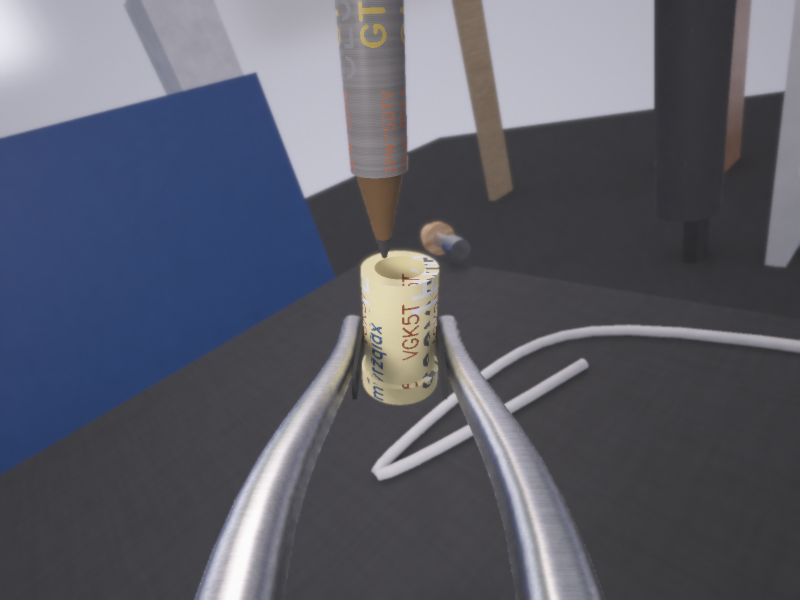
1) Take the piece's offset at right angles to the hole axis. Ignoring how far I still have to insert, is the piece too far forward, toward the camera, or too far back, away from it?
It's too far forward.

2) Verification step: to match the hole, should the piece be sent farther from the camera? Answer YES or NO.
YES

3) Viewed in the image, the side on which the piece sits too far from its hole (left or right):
Left

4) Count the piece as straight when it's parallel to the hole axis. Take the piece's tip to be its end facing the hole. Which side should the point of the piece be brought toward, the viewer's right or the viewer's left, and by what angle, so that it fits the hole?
The viewer's left, 2.0°

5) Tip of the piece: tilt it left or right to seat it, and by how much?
Left by 2.0°
